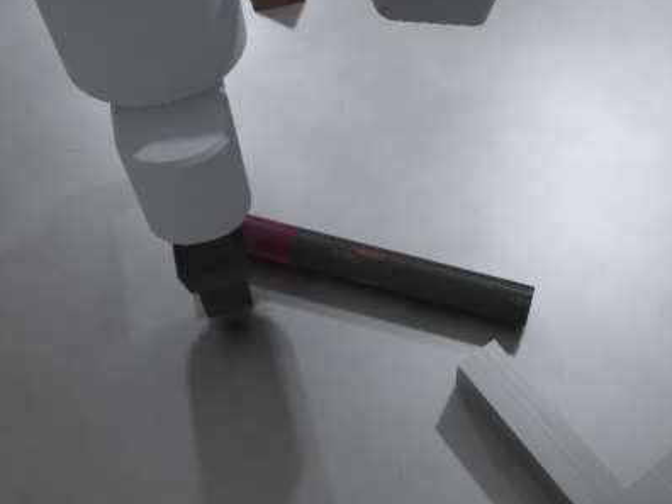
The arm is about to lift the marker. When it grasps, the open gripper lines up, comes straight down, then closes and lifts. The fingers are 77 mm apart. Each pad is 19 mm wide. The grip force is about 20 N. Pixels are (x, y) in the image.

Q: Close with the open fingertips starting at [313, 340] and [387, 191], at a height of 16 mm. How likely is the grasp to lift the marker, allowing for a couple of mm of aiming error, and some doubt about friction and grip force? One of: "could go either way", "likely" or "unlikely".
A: unlikely
